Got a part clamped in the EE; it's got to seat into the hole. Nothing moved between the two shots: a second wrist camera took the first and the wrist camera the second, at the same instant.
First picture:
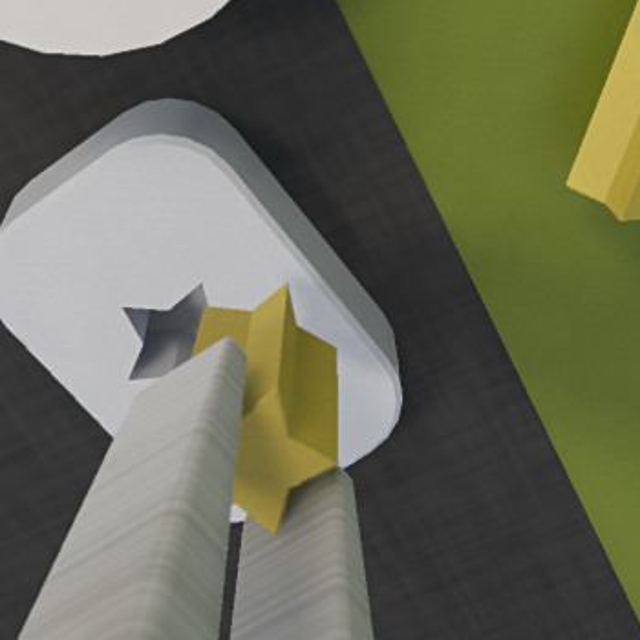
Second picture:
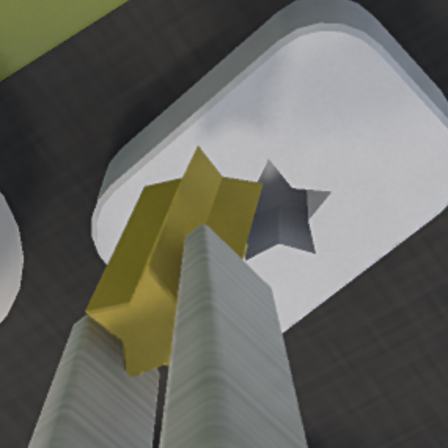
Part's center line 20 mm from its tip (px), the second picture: [182, 265]
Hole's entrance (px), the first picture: [182, 343]
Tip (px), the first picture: [264, 345]

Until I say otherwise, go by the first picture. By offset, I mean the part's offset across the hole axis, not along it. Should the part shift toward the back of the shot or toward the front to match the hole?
Toward the back
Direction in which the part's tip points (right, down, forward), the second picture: [0.12, -0.48, 0.87]

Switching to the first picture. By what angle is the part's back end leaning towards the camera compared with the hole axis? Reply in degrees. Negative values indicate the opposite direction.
7

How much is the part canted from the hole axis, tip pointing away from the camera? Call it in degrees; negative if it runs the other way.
7

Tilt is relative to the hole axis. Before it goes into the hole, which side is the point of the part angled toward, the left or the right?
It's angled toward the right.

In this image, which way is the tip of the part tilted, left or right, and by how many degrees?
Right, 2 degrees
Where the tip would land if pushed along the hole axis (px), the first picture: [267, 285]
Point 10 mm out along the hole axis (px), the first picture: [177, 376]
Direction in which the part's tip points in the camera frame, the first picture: [-0.02, -0.35, 0.94]
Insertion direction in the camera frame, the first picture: [-0.04, -0.47, 0.88]
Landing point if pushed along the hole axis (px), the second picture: [211, 152]
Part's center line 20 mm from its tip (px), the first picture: [257, 404]

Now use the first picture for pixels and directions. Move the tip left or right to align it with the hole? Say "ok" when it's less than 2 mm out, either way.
Left

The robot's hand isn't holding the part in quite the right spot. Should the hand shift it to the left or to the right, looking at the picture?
It should shift it to the left.
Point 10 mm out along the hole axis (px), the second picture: [275, 240]
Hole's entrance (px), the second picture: [275, 214]
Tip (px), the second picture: [206, 200]
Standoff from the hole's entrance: 18.9 mm
